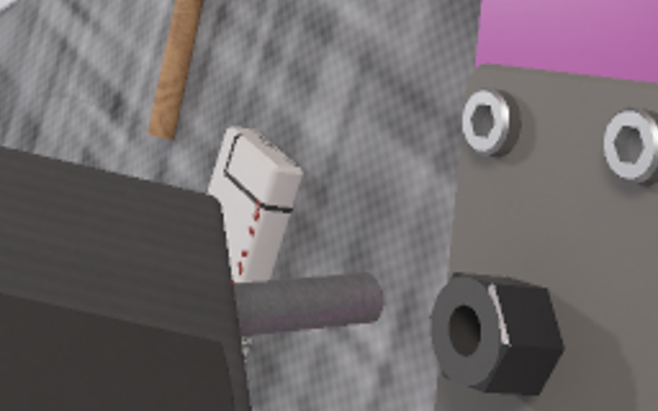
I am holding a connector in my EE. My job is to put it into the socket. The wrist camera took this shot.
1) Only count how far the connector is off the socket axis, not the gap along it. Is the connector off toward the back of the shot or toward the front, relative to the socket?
Toward the front
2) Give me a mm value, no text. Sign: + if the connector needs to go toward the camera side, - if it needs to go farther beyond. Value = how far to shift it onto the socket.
-1.8
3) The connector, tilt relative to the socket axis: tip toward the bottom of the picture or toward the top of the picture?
up
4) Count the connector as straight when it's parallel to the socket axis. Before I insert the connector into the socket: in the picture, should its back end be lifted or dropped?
Lifted
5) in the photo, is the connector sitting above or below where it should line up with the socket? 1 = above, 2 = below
1
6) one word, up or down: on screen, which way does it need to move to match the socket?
down
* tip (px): (373, 296)
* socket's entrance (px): (465, 330)
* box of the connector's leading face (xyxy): [363, 279, 384, 314]
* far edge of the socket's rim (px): (448, 329)
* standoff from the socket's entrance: 11.7 mm
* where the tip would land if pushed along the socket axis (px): (479, 306)
